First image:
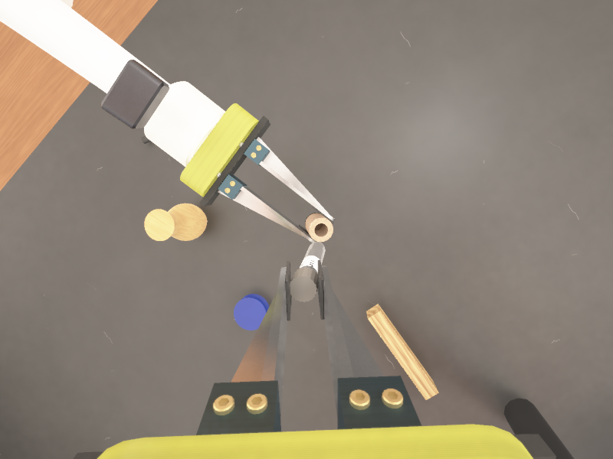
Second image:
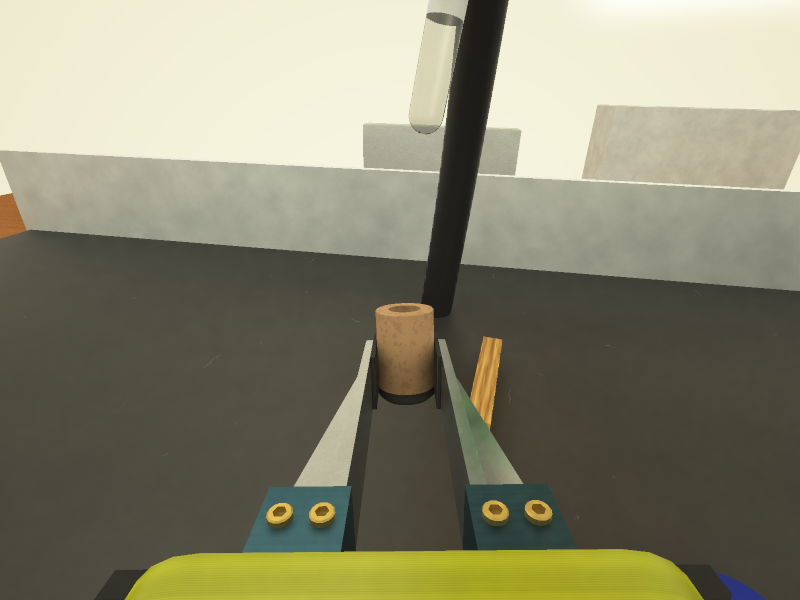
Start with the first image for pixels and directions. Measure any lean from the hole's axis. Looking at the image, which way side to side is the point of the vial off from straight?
Right
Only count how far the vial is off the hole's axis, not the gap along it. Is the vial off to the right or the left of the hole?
It's off to the left.
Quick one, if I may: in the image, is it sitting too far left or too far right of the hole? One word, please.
left
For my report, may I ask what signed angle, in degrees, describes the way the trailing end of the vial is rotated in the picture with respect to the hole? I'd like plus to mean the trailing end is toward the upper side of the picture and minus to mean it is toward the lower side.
-4°
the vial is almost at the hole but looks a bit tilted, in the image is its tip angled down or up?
its tip is angled up.
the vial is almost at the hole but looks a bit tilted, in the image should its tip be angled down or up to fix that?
its tip should be angled down.
